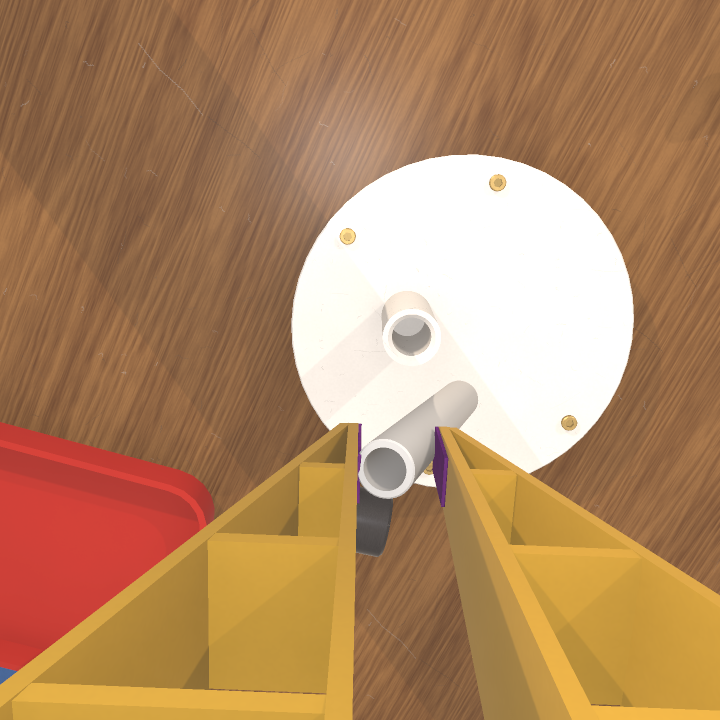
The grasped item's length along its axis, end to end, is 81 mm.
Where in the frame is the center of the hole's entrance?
(411,337)
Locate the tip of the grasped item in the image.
(459,399)
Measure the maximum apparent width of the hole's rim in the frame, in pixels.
40 px
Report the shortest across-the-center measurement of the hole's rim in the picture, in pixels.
38 px
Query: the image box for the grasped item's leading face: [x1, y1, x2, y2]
[440, 380, 478, 417]
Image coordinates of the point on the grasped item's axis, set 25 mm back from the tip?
(443,414)
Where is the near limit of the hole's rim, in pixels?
(405,319)
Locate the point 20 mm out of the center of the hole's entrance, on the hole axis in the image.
(415,355)
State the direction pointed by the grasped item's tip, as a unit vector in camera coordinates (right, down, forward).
[0.30, -0.09, 0.95]
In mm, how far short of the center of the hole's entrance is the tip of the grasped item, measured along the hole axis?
Hard to tell from nearly end-on: about 0 to 14 mm. A side view would help.
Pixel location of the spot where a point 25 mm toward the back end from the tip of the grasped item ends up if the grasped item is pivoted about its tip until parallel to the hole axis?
(471,429)
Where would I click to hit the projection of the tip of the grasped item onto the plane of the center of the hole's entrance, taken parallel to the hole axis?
(458,397)
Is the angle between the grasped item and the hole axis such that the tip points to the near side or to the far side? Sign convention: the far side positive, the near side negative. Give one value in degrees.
+13
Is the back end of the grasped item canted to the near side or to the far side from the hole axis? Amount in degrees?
Near side, 13°
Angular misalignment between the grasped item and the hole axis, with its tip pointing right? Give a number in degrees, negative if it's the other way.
+12
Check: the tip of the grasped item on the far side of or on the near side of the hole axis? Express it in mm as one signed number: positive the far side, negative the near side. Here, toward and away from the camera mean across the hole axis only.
+20.8
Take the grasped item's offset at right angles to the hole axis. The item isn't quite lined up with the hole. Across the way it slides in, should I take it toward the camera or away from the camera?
toward
